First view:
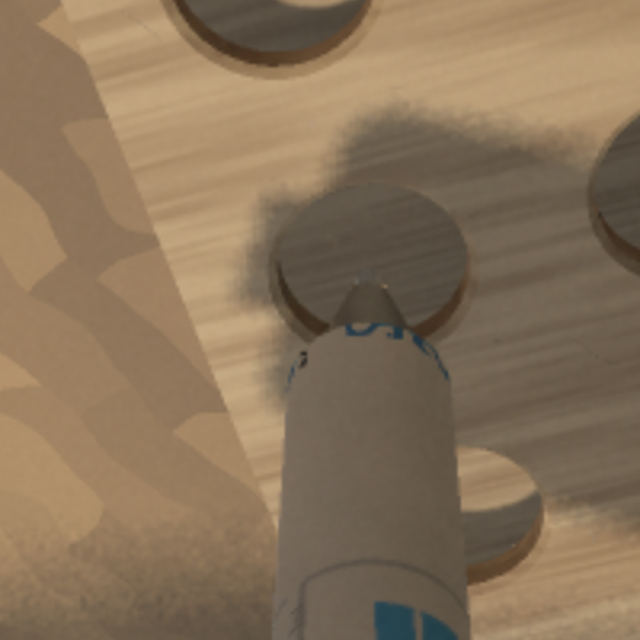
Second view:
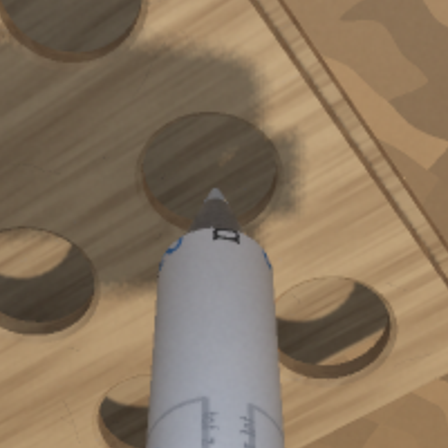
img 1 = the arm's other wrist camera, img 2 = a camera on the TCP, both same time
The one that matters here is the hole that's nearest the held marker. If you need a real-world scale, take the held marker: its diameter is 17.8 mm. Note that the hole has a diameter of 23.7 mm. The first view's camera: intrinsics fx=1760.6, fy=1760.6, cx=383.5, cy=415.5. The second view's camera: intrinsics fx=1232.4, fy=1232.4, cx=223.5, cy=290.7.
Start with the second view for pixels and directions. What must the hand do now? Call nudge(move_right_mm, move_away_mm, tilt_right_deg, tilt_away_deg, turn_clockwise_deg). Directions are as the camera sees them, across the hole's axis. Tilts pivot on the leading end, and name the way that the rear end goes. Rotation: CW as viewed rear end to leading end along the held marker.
nudge(-1.1, -1.1, 0, 0, 0)
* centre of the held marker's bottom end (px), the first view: [368, 274]
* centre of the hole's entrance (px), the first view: [373, 274]
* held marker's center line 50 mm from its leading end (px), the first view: [370, 526]
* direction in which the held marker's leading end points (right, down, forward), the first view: [-0.01, -0.56, 0.83]
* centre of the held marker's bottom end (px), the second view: [215, 192]
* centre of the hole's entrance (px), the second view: [209, 179]
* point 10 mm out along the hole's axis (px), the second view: [209, 208]
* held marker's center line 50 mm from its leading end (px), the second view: [215, 371]
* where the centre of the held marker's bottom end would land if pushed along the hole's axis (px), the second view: [215, 185]
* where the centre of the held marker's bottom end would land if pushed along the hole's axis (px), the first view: [368, 264]
